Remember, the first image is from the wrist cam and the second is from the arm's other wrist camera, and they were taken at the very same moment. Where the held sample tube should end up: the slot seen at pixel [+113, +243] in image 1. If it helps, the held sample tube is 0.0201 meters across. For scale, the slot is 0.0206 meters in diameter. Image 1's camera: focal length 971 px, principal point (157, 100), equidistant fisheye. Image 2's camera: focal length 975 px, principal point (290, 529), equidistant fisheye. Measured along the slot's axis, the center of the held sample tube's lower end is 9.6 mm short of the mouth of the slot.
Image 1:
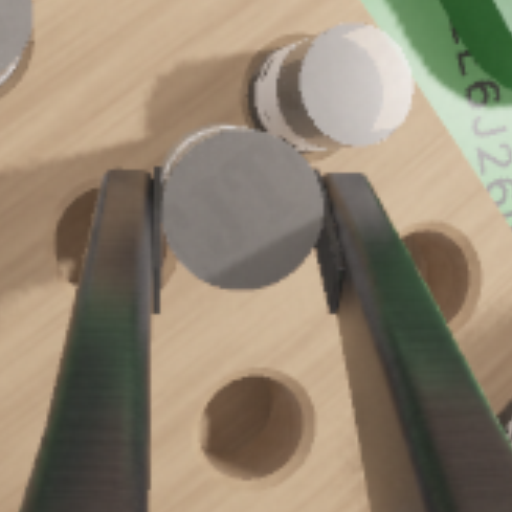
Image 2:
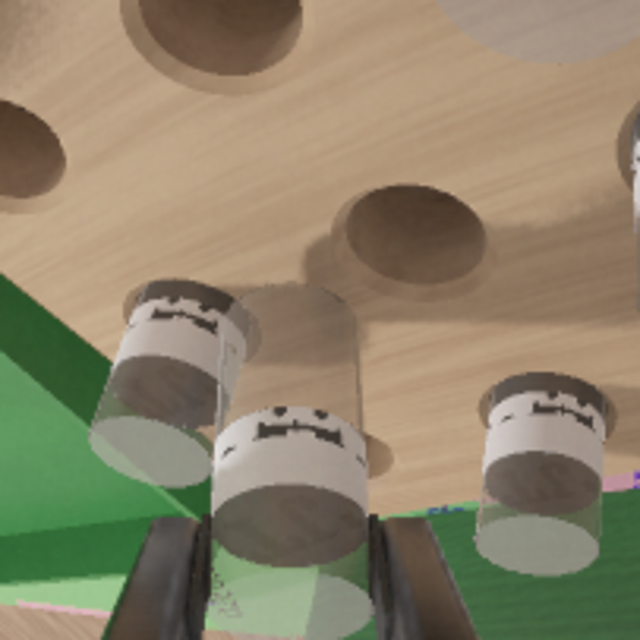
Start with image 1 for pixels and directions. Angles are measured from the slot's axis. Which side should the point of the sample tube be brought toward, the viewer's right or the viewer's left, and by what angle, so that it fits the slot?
The viewer's left, 11°

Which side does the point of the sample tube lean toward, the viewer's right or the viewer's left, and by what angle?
The viewer's right, 11°

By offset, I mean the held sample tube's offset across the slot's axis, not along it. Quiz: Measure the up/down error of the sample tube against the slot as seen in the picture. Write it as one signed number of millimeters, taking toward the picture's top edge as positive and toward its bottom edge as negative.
+11 mm

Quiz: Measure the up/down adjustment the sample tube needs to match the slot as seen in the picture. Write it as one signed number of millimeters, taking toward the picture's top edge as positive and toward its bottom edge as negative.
-11 mm

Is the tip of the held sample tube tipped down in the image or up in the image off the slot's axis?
up
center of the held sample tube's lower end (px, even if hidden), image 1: (217, 182)
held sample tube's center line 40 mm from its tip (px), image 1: (238, 205)
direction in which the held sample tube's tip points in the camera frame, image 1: [-0.01, 0.01, 1.00]
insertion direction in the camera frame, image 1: [-0.21, 0.09, 0.97]
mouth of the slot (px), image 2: (414, 246)
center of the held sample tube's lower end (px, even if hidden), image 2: (290, 326)
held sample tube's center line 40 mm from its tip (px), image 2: (290, 562)
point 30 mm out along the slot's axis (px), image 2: (384, 415)
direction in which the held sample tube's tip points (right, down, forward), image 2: [0.00, -0.85, 0.53]
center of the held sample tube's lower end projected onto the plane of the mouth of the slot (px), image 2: (302, 279)
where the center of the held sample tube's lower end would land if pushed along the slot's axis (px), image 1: (203, 182)
